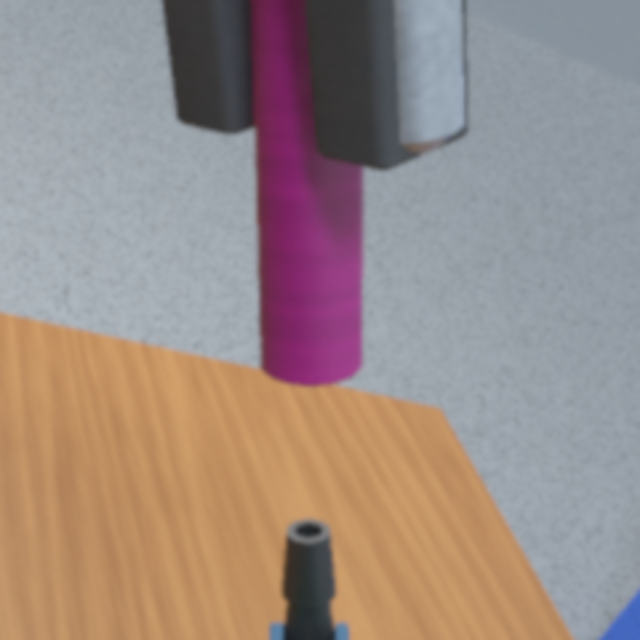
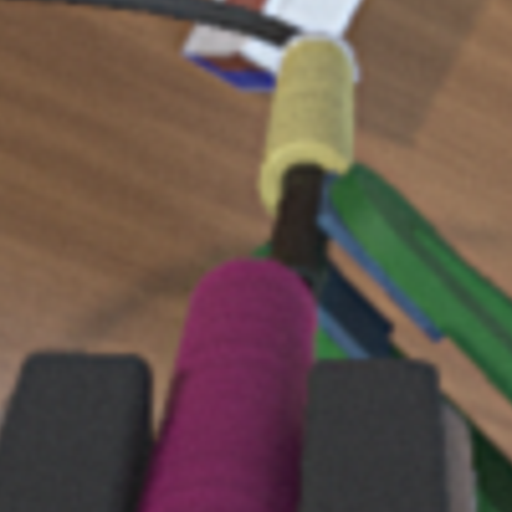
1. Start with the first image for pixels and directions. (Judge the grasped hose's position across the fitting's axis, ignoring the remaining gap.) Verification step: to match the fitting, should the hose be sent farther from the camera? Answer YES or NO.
NO
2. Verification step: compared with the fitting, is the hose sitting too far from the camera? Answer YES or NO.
YES
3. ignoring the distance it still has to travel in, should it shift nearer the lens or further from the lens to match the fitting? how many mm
nearer the lens, 4.5 mm
